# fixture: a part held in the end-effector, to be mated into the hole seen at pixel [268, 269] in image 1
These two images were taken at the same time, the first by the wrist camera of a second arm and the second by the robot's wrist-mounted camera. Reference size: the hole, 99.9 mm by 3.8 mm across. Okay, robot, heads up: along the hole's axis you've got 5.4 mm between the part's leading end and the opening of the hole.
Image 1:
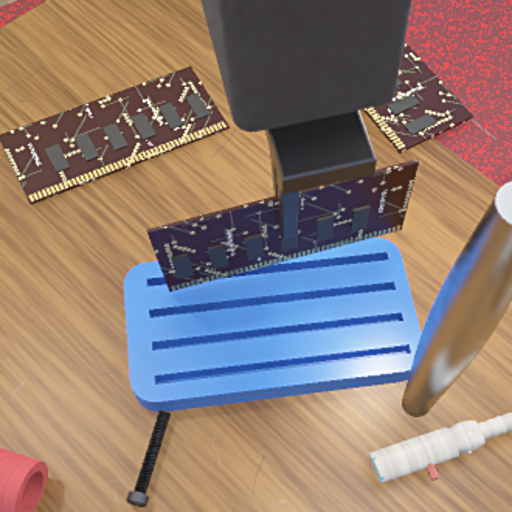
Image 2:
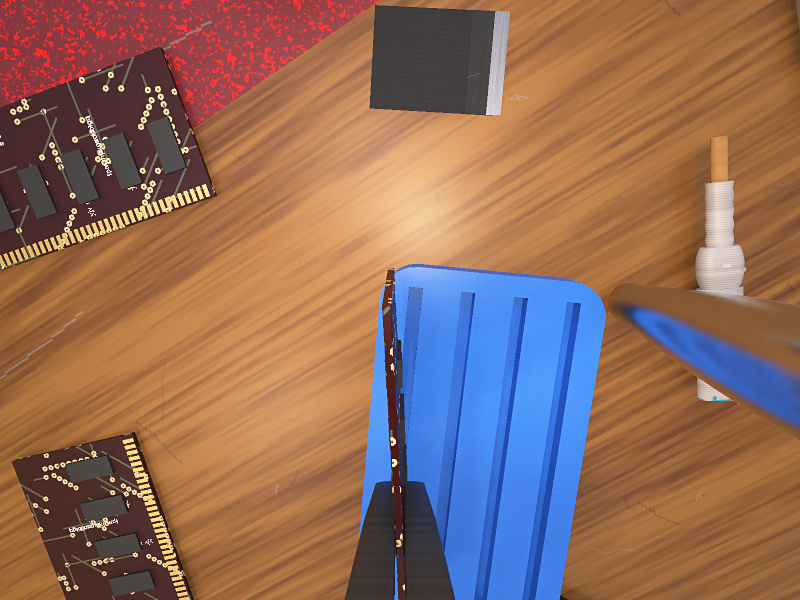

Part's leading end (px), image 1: [286, 259]
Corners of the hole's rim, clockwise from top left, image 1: [147, 278], [385, 252], [387, 259], [148, 286]
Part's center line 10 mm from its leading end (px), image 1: [286, 246]
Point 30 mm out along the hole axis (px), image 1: [269, 224]
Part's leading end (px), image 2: [400, 440]
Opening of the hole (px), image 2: [399, 455]
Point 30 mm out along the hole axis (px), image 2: [393, 516]
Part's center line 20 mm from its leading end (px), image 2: [400, 482]
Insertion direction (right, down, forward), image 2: [0.05, -0.16, 0.99]
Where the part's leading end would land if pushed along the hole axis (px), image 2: [400, 432]
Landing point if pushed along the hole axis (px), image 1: [286, 266]
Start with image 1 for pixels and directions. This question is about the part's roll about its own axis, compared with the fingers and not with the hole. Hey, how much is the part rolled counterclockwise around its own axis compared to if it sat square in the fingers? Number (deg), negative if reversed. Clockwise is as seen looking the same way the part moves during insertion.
3
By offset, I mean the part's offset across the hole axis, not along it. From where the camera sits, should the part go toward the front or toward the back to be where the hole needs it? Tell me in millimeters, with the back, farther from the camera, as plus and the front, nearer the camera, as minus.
-1 mm
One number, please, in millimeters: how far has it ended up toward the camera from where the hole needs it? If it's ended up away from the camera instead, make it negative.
-1 mm
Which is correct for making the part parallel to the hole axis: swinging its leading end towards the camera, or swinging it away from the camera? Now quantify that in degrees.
4° towards
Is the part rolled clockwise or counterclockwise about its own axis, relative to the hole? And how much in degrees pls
8° counterclockwise
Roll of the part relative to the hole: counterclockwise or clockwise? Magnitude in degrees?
8° counterclockwise
